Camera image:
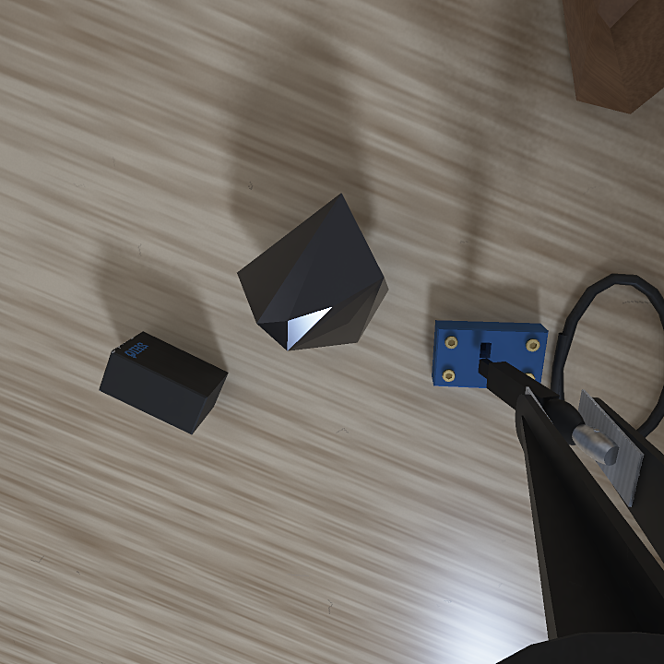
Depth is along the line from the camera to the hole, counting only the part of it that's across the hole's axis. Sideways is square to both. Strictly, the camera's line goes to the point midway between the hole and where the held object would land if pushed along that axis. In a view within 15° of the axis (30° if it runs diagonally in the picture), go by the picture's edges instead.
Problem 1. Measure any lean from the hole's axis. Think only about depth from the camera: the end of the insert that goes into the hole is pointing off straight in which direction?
Toward the camera
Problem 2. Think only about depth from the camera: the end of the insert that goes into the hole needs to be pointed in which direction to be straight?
Away from the camera
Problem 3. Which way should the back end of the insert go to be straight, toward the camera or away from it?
Toward the camera, by 11.8°.
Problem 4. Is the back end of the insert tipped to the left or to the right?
right
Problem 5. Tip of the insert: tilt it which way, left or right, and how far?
18.0° to the right
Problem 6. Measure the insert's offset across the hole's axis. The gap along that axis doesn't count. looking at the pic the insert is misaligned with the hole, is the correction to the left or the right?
to the right
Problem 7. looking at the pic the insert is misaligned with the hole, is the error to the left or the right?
to the left
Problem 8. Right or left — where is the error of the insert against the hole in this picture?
Left
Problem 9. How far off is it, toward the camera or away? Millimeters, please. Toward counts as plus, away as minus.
-3 mm
